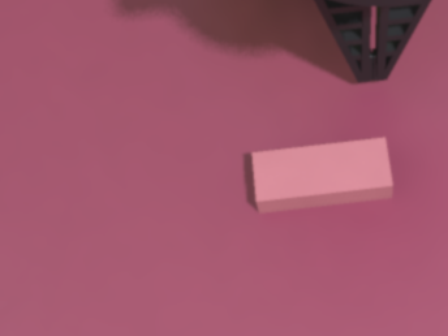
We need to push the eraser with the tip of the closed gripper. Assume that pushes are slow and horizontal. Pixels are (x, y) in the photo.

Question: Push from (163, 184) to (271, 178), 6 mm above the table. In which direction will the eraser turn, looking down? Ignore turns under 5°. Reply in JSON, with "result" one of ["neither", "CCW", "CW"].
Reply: {"result": "neither"}
